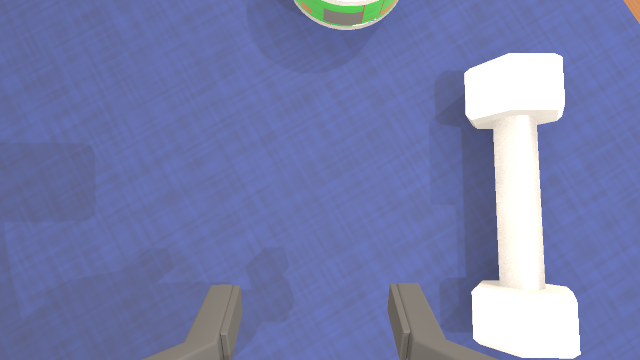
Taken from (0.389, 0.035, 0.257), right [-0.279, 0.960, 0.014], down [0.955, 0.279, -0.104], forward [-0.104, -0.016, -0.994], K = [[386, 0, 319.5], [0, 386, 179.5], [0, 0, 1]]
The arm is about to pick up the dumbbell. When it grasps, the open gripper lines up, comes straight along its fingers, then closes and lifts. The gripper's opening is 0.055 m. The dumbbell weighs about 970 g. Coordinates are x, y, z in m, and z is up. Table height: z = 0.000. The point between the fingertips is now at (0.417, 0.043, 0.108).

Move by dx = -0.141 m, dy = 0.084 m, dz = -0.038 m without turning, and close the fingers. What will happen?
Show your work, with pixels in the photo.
Open fingertips: (498, 54) and (606, 54)
Their height above the table: 0.071 m
Way in: clear.
Between the pads: nothing. They close 0.018 m short of it.
Answer: The fingers miss it, and close on air.
